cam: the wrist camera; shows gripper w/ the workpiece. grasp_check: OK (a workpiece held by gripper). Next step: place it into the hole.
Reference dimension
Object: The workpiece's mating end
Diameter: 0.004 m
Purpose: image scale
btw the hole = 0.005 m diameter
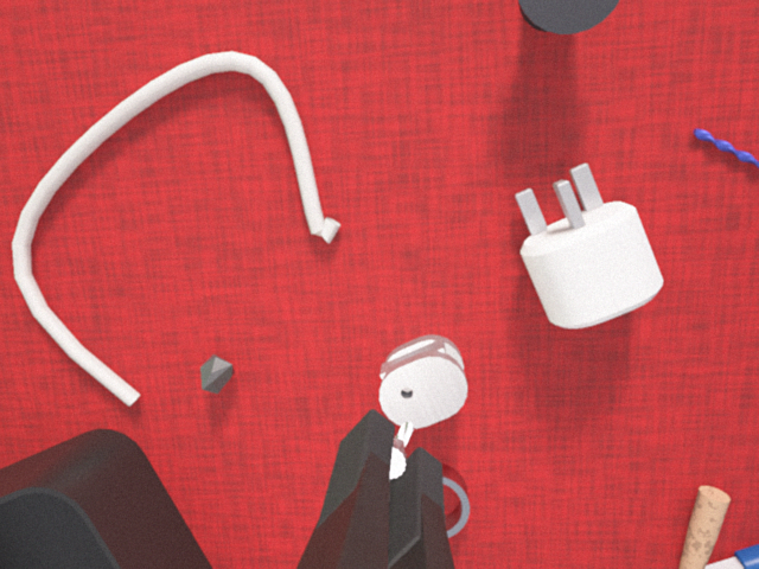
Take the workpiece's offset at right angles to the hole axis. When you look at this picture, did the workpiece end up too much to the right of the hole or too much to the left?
right
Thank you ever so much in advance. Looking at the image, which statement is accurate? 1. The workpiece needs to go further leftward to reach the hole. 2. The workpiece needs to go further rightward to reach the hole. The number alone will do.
1
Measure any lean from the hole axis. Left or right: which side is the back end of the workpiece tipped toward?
Left
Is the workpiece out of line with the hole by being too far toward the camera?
No
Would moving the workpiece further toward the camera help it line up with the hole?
Yes
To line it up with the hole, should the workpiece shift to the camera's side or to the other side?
the camera's side
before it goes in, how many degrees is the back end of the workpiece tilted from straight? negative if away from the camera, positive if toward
+7°
